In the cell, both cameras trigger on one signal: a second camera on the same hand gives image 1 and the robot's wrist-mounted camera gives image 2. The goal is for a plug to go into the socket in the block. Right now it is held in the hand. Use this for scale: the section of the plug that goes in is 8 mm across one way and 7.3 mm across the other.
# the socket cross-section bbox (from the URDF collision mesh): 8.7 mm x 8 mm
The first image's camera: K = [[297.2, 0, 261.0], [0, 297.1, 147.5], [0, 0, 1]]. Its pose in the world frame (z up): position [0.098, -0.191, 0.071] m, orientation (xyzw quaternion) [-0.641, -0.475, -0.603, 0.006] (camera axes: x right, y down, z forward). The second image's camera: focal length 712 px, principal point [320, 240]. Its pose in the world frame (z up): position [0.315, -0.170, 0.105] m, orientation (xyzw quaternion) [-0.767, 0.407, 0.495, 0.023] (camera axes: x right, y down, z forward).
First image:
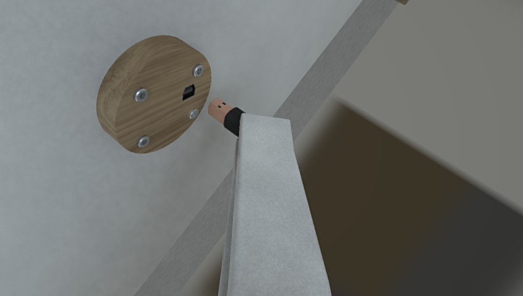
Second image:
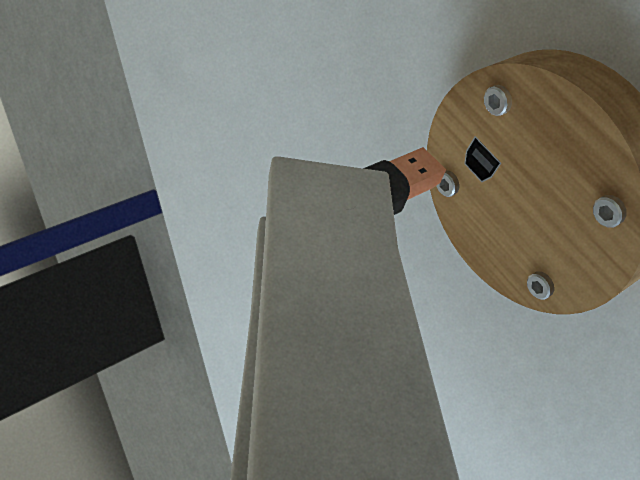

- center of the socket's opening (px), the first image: [189, 92]
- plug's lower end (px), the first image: [213, 104]
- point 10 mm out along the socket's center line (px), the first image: [202, 101]
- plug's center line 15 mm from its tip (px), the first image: [234, 119]
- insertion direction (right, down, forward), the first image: [-0.78, -0.57, 0.27]
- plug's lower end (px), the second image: [430, 169]
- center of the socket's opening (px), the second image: [480, 161]
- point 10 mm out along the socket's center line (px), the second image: [451, 174]
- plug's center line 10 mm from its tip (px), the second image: [398, 183]
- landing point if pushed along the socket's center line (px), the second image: [472, 150]
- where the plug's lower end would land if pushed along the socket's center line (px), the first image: [193, 90]

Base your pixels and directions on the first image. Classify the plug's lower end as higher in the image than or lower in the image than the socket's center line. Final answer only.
higher

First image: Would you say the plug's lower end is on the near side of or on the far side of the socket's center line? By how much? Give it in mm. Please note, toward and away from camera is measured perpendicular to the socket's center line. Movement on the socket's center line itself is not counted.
far side, 3 mm

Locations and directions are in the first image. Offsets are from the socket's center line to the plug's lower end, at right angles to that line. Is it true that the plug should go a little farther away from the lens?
No

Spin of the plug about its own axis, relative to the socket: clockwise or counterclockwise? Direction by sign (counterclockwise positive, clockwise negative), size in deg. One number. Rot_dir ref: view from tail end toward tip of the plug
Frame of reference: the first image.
+5

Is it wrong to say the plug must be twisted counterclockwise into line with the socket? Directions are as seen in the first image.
Yes
